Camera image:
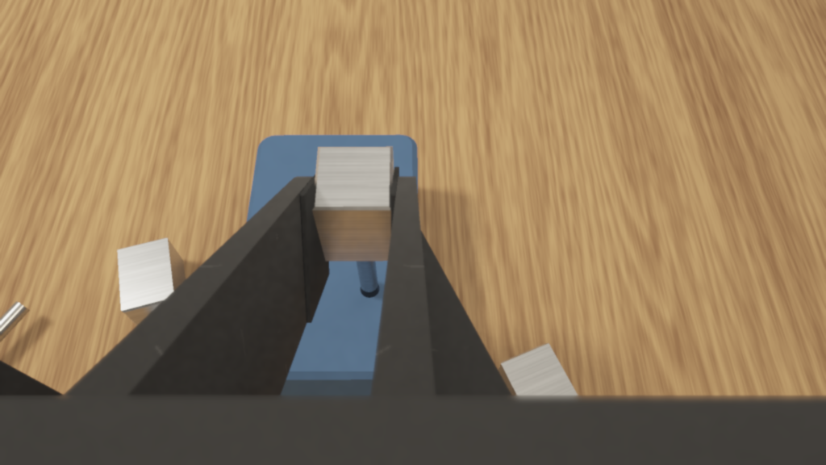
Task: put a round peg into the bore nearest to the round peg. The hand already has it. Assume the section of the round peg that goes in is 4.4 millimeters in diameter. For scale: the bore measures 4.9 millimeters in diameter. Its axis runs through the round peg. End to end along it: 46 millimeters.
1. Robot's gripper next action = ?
It's lined up and straight, so slide it straight in.
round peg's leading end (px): [369, 283]
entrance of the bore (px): [369, 288]
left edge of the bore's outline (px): [360, 290]
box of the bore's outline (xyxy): [360, 280, 379, 297]
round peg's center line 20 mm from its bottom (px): [363, 244]
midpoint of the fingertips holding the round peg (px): [361, 221]
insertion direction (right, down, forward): [0.00, 0.50, 0.87]
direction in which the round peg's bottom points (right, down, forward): [0.00, 0.50, 0.87]
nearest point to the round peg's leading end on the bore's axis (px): [369, 283]
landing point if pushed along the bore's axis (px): [369, 288]
